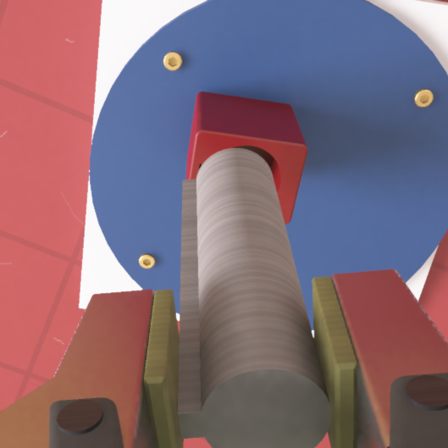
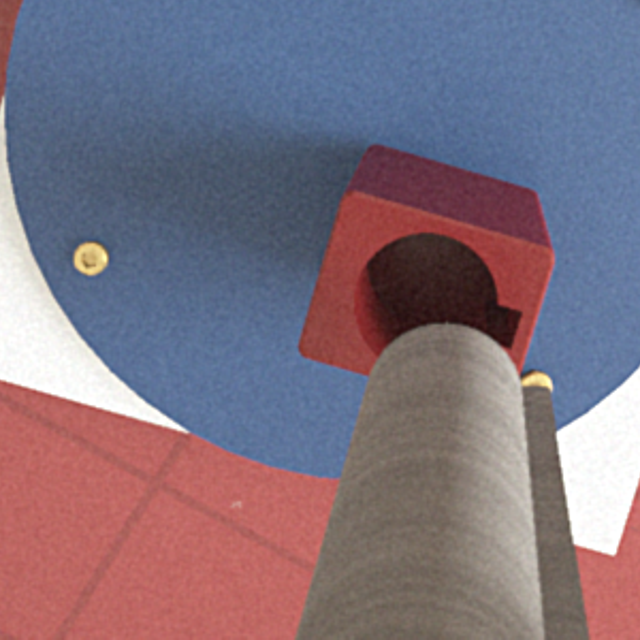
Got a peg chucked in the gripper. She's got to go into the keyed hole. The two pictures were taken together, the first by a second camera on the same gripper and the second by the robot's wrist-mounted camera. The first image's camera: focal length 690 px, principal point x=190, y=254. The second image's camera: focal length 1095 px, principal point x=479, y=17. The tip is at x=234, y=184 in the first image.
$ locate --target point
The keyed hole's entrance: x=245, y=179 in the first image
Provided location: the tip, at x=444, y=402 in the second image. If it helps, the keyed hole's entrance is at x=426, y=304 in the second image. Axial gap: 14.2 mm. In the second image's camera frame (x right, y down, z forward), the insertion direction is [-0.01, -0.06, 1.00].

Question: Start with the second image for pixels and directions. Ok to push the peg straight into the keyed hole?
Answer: Not yet. Twist the peg 14° clockwise, as seen from its tail end. Shift the peg 3 mm left and 5 mm toward the camera. Then slide it straight in.
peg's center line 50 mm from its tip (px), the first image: x=253, y=330
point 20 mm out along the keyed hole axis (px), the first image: x=250, y=218
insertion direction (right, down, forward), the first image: [0.01, -0.49, 0.87]
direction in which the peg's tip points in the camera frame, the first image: [0.00, -0.51, 0.86]
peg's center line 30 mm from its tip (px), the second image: x=429, y=561
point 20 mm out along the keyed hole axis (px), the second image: x=417, y=372
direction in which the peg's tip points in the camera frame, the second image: [0.00, -0.04, 1.00]
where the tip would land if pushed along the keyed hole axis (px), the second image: x=447, y=350
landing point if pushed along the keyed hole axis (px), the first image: x=231, y=159
